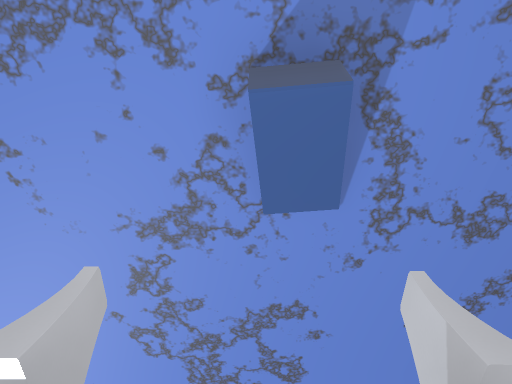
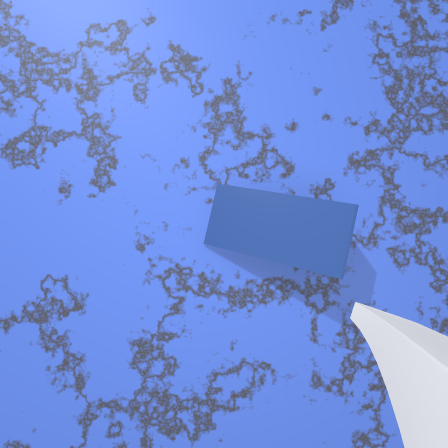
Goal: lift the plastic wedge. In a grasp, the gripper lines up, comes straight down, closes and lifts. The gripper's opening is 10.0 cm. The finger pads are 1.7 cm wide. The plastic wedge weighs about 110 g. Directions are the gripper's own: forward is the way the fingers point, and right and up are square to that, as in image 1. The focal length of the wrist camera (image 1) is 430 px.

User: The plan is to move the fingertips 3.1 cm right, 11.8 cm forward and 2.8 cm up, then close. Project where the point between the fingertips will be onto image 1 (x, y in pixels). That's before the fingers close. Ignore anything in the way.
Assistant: [313, 95]

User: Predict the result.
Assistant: It's held firmly, and lifts cleanly.
